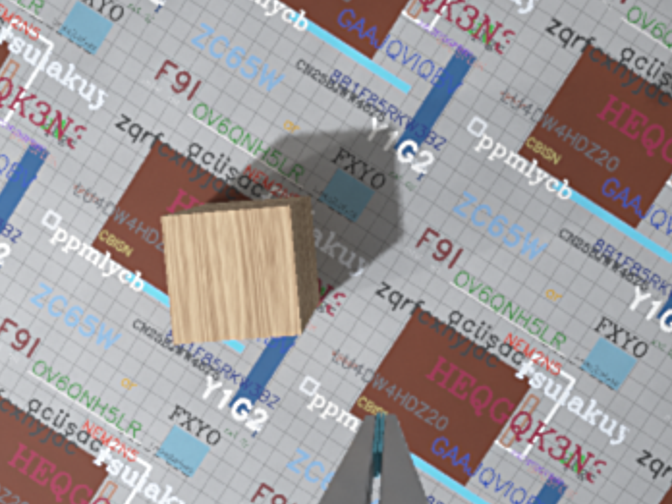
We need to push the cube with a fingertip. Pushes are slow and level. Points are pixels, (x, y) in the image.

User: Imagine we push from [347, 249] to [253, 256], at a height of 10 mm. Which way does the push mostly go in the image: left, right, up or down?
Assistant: left

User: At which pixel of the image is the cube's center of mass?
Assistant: [248, 263]

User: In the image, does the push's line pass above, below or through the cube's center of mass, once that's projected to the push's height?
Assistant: Through it

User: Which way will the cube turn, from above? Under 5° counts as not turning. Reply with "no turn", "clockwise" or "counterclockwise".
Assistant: no turn
